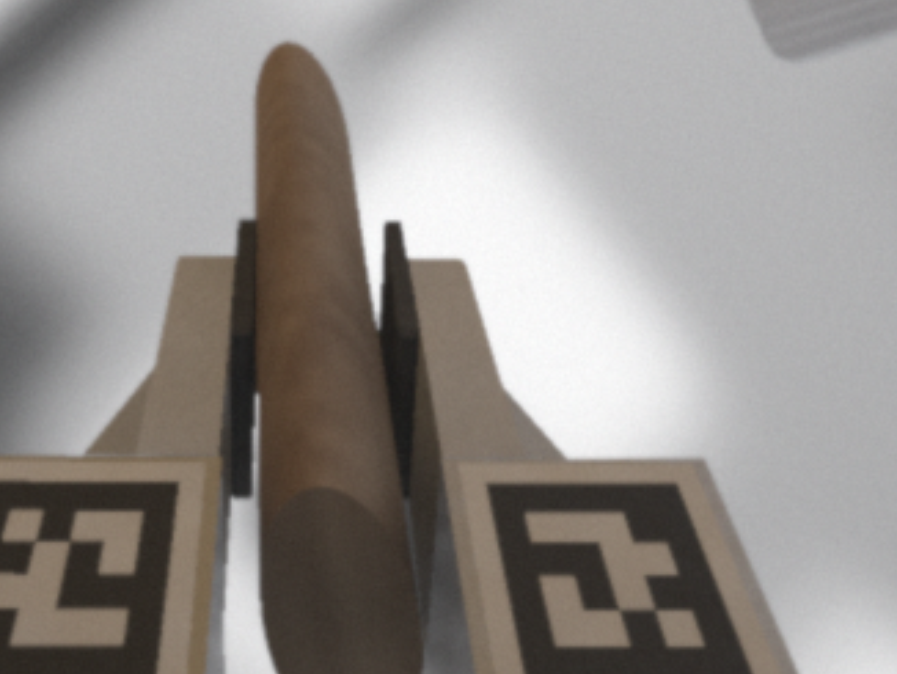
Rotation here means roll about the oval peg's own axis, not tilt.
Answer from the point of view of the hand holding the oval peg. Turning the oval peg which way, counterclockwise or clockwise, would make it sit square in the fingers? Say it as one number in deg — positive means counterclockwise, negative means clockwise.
-9.1

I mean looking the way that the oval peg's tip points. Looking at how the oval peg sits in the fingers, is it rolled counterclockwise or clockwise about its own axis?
Counterclockwise

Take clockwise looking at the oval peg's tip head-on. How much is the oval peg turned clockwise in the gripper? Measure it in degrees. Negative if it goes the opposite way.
+9.1
